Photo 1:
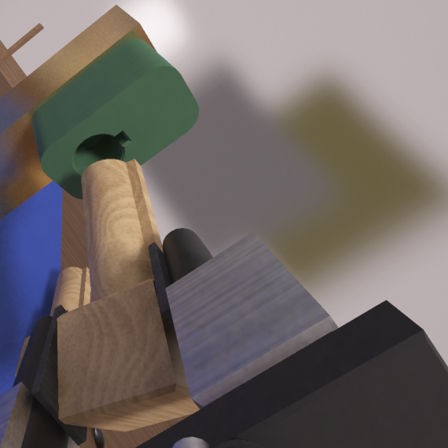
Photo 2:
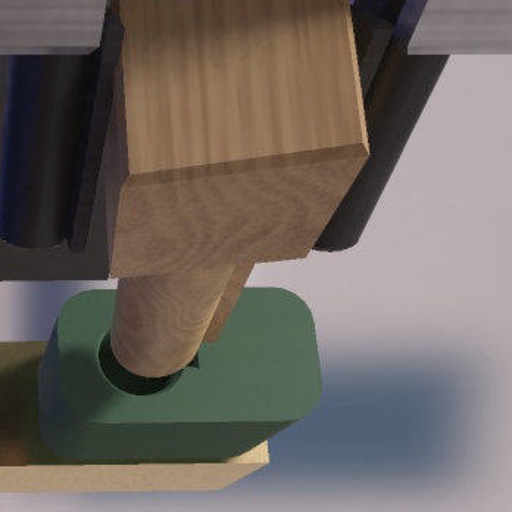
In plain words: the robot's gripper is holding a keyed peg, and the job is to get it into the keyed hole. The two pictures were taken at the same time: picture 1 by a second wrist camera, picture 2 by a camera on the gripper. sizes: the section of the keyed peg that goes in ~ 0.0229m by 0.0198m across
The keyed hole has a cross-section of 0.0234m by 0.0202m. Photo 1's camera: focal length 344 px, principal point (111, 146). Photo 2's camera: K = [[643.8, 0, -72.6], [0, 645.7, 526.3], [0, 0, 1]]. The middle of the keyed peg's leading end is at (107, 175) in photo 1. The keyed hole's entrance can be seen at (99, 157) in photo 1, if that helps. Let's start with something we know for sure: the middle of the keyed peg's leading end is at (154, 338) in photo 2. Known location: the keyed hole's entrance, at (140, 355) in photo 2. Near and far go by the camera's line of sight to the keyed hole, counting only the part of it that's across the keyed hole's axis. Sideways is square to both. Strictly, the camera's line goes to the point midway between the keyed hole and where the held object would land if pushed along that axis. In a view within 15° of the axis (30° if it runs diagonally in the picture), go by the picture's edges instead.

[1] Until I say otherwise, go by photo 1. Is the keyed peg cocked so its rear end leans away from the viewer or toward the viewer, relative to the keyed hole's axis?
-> away
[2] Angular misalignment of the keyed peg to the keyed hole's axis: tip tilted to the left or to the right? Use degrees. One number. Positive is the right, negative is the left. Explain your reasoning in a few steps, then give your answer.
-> Tip at (107, 175)
50 mm back along its center line: (129, 310)
If it were straight, that would be at (160, 294)
The difference has a component of 35.7 px to the left
At about 3.74 px/mm, that's 35.7 / 3.74 = 9.5 mm
Its rear end leans asin(9.5 / 50) = 11° that way, so its tip points to the right
Answer: +11
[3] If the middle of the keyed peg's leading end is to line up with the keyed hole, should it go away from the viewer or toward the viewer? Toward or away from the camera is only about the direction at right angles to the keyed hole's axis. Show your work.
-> Photo 1: tip at (107, 175), keyed hole at (99, 157)
Photo 2: tip at (154, 338), keyed hole at (140, 355)
Let g be the gap along the axis, d the offset away from photo 1's camera, and s the offset to the right in photo 1
s ≈ -0.1 mm
In photo 1 it looks 7.7 mm out along the axis: 0.64 g + 0.77 d = 7.7
In photo 2 it looks 4.6 mm out along the axis: 0.51 g - 0.8 d + 0.31 s = 4.6
Solving: g = 10.8 mm, d = 1.1 mm
Answer: toward
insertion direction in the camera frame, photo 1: [-0.29, -0.56, 0.77]
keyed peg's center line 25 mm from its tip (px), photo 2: (171, 279)
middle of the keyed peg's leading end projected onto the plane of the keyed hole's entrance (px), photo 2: (139, 359)
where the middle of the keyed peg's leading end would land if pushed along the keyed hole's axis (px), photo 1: (99, 159)
